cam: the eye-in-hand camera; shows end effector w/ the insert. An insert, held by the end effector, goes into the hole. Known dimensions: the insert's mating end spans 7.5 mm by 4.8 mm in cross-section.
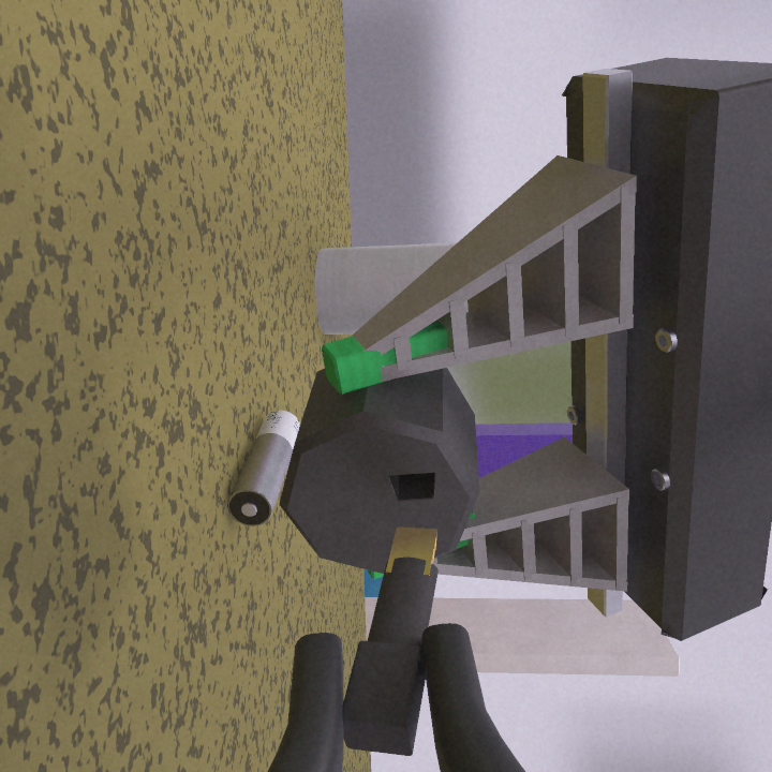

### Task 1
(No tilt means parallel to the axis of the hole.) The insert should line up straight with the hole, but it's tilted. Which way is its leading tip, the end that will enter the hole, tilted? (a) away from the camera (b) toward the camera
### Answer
b
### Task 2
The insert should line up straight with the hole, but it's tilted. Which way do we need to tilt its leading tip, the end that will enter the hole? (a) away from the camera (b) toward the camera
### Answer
a
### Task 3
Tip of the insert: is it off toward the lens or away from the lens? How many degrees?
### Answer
Toward the lens, 10°
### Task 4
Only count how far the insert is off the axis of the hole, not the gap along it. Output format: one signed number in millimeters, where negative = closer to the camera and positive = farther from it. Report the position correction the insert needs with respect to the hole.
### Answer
-4.6
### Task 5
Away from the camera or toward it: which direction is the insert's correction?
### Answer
Toward the camera.
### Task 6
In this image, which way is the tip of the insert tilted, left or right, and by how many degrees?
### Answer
Right, 7 degrees
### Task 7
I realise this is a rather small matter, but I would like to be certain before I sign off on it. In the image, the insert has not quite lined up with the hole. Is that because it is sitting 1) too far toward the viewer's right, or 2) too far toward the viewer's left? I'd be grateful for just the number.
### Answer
1
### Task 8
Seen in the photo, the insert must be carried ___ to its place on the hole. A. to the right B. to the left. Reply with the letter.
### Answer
B
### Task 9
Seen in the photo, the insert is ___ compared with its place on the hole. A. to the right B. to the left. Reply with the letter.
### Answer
A
